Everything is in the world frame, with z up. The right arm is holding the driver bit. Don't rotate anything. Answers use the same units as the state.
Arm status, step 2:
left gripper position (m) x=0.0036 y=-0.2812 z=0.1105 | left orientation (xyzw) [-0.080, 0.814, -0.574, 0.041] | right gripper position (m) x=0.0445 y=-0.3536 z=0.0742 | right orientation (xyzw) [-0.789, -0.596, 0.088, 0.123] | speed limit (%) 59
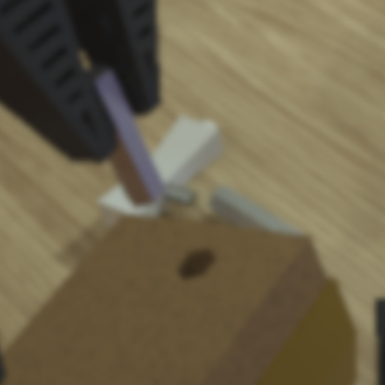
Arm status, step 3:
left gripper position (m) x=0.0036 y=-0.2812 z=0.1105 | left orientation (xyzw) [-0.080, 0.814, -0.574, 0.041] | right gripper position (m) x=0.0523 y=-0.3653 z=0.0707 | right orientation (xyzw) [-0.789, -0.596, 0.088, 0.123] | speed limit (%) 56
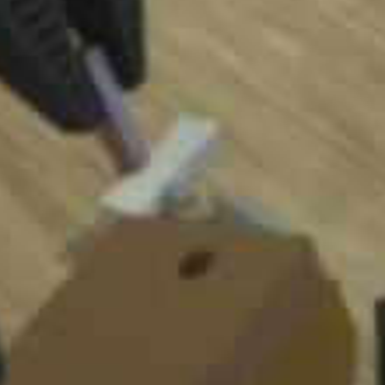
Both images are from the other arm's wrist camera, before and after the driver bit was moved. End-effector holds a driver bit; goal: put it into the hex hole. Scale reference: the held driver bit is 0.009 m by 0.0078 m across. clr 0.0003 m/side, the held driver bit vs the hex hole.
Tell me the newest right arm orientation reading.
[-0.789, -0.596, 0.088, 0.123]

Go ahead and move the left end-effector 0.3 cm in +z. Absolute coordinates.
x=0.0036 y=-0.2812 z=0.1135

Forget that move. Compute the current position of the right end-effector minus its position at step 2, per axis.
x=0.0078 y=-0.0117 z=-0.0035
